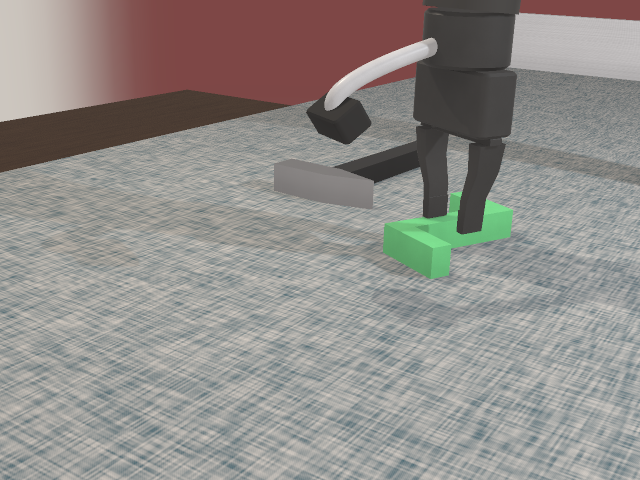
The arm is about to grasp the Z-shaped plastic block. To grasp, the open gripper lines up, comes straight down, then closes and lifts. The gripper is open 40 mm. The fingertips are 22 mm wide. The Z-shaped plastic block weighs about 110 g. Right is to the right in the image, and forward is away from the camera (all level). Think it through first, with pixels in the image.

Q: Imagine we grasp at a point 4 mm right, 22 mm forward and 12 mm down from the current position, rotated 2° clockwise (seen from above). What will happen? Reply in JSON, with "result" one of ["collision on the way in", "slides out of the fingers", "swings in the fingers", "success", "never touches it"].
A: Open fingertips: (437, 221) and (463, 235)
Their height above the table: 16 mm
Way in: clear.
The fingers overlap it by 11 mm from their tips.
Width at the pads: 19 mm
Once gripped, the pads press on it head-on.
Weight: about 110 g
Center of mass: (449, 230), 0 mm horizontally from the middle of where it's gripped
The pads can hold that.
Answer: {"result": "success"}
